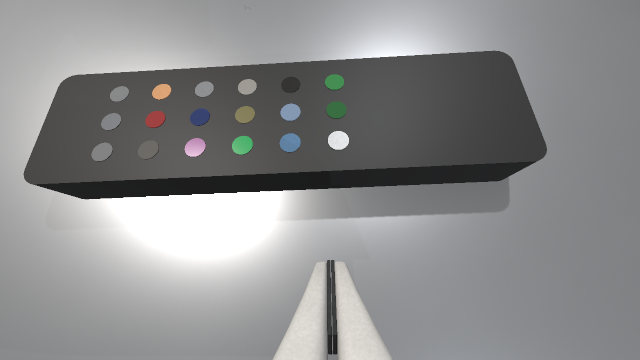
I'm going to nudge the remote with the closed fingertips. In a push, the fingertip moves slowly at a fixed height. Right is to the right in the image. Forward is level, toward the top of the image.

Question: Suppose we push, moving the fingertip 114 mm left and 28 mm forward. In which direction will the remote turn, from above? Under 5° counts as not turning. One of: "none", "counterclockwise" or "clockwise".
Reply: none
